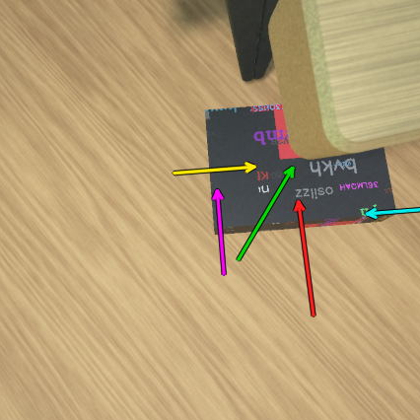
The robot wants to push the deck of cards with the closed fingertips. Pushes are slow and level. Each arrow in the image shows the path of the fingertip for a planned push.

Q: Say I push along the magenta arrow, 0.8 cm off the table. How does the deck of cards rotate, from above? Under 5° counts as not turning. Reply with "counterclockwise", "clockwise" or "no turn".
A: clockwise
